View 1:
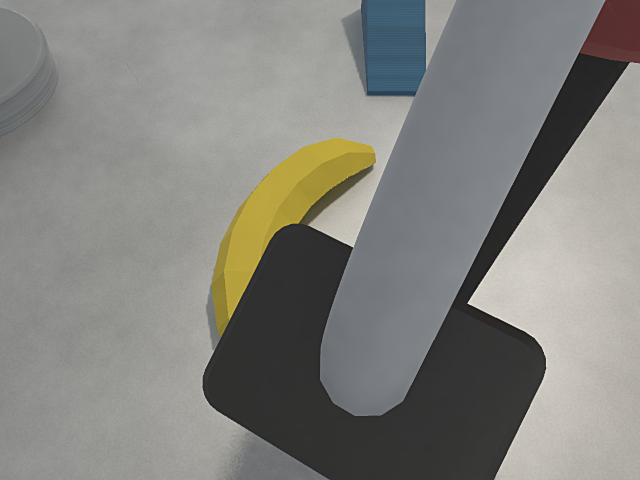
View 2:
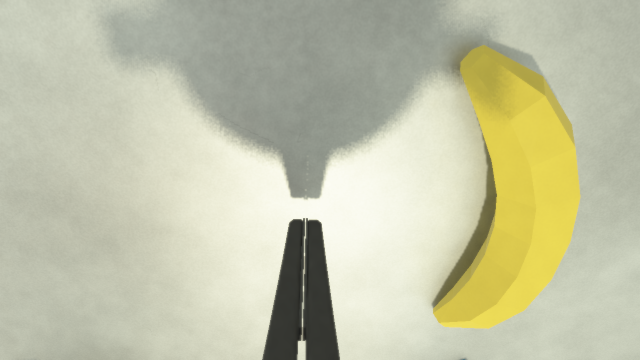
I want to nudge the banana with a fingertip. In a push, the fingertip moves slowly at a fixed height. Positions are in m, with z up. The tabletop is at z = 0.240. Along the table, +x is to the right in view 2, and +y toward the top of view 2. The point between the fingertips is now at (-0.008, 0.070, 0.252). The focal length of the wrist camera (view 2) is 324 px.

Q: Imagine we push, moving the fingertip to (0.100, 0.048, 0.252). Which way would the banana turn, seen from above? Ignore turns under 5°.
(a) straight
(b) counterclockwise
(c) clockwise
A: b
